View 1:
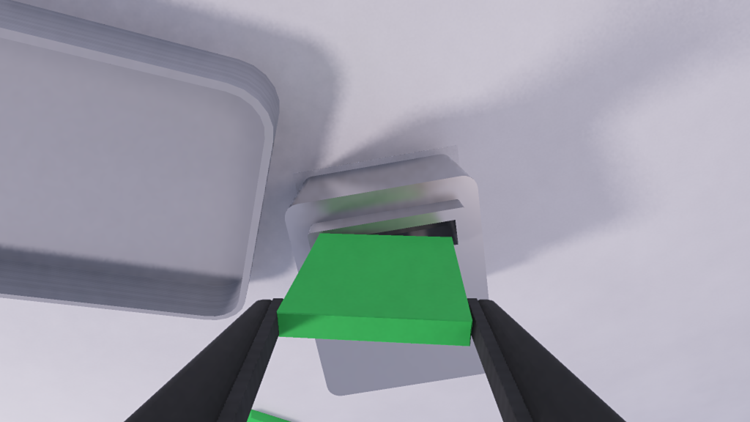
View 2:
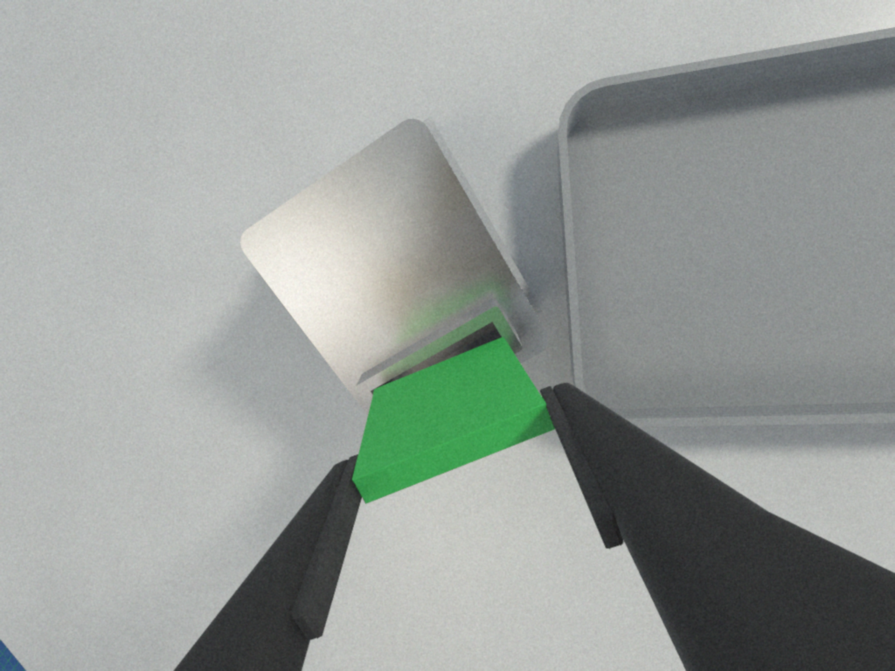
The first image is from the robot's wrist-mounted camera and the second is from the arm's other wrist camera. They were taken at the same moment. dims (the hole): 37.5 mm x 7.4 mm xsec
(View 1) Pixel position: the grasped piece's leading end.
(385, 244)
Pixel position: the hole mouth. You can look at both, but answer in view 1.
(389, 243)
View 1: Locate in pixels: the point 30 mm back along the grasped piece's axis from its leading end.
(376, 302)
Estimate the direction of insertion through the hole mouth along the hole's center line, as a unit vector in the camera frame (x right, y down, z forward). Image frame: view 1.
[-0.02, -0.30, 0.95]
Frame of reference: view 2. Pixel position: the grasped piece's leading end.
(442, 371)
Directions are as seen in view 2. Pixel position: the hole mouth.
(437, 368)
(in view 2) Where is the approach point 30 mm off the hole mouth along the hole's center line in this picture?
(429, 430)
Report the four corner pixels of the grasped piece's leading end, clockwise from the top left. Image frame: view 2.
(374, 388), (503, 336), (510, 355), (383, 406)
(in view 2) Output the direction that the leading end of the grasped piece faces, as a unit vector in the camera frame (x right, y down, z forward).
[-0.07, -0.27, 0.96]
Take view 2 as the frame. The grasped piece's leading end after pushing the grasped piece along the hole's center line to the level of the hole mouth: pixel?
(442, 368)
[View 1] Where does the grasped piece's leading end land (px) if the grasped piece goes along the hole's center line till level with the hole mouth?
(384, 241)
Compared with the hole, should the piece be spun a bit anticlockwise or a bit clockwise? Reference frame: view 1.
anticlockwise
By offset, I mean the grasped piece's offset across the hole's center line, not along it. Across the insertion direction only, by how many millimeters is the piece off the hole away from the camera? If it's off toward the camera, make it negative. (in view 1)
-1 mm
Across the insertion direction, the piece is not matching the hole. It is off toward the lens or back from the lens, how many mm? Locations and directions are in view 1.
Toward the lens, 1 mm.
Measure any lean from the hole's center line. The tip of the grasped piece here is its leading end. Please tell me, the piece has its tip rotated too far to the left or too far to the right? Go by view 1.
Too far to the right.
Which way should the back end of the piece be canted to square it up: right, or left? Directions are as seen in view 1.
It should be canted right.
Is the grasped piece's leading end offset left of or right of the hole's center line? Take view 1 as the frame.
Left
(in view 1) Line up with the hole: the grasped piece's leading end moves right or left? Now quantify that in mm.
Right, 1 mm
